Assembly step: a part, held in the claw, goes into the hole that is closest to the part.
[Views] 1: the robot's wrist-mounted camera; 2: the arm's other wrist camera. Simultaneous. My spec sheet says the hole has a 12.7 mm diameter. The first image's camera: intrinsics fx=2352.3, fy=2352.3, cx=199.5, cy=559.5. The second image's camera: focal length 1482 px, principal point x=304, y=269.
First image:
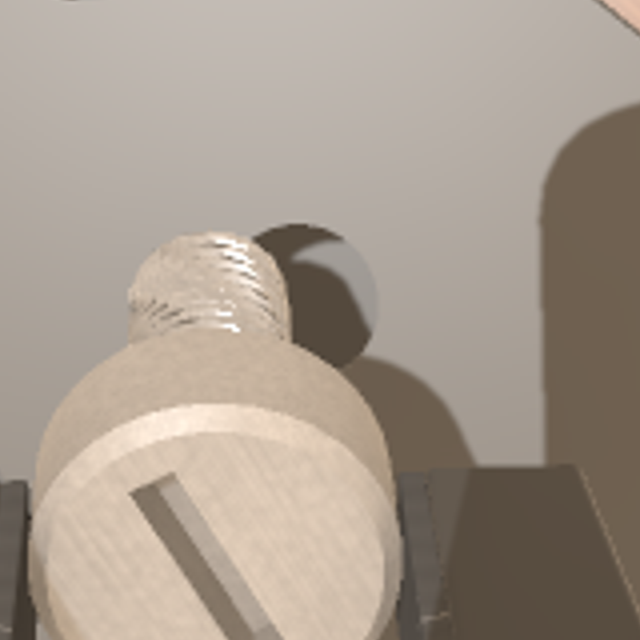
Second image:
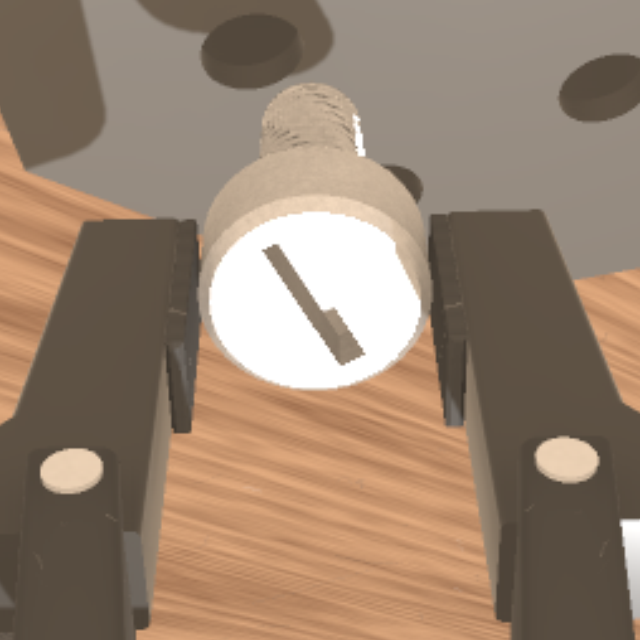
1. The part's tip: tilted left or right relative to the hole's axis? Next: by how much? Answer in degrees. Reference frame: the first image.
Left, 7 degrees
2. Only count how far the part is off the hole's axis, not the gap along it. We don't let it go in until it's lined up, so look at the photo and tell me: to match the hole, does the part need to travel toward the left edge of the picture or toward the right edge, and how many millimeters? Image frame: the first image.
Toward the right edge, 5.6 mm
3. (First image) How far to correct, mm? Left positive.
-5.6 mm
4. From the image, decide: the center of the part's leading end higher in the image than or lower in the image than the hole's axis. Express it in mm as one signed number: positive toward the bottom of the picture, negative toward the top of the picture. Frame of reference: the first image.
-1.5
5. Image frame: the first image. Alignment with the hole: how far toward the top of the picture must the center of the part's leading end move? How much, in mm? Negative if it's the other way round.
-1.5
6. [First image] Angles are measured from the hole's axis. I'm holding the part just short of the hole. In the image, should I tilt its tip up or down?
Down
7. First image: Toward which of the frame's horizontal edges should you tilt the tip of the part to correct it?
Toward the bottom edge
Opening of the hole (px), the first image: x=297, y=305
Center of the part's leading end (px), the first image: x=208, y=300
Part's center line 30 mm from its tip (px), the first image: x=213, y=511
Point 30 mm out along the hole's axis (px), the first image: x=258, y=352
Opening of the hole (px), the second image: x=252, y=52
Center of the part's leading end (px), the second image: x=311, y=125
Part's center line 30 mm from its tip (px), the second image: x=314, y=260
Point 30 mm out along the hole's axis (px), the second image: x=284, y=244
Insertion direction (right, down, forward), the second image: [-0.14, -0.79, 0.60]
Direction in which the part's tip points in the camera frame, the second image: [-0.01, -0.54, 0.84]
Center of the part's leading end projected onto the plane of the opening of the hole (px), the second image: x=297, y=57
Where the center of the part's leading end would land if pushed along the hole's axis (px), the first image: x=227, y=285
